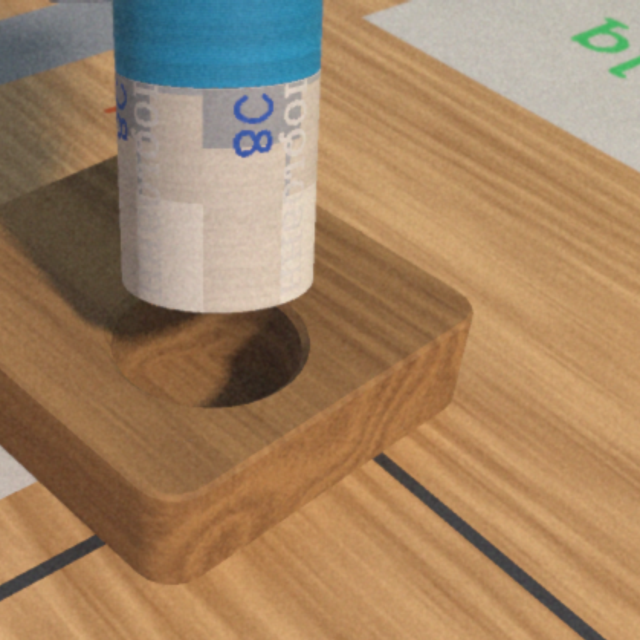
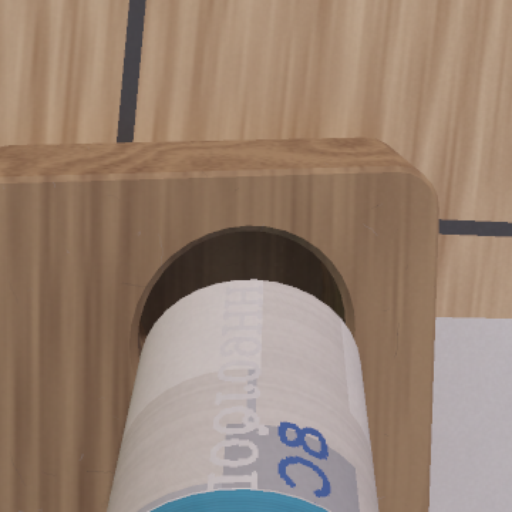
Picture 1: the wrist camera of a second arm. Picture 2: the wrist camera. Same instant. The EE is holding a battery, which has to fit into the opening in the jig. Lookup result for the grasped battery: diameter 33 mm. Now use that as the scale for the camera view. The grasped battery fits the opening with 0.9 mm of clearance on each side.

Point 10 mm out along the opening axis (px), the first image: (209, 293)
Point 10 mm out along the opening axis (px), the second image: (253, 366)
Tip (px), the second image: (250, 371)

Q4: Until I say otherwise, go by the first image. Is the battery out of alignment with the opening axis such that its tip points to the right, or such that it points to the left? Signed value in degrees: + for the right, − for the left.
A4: 3.3

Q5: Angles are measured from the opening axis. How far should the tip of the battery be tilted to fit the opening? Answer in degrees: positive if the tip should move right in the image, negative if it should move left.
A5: -3.3°
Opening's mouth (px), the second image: (244, 336)
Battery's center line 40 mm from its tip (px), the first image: (217, 41)

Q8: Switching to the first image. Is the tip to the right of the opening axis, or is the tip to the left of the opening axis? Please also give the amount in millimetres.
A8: Right, 1.2 mm

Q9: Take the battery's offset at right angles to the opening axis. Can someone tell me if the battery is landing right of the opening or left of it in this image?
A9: It's landing right of it.
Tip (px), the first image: (217, 278)
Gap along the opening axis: 13.3 mm
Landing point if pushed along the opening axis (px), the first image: (213, 337)
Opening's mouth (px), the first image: (206, 337)
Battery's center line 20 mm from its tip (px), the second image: (245, 483)

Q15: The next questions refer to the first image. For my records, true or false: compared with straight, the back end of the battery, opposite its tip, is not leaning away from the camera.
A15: False
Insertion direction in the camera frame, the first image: [-0.04, 0.73, 0.68]
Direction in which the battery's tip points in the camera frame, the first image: [0.01, 0.90, 0.44]
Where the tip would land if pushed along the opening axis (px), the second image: (239, 332)

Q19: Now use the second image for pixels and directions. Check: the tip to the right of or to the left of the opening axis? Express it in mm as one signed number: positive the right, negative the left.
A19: -0.6

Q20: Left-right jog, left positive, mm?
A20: -0.6 mm
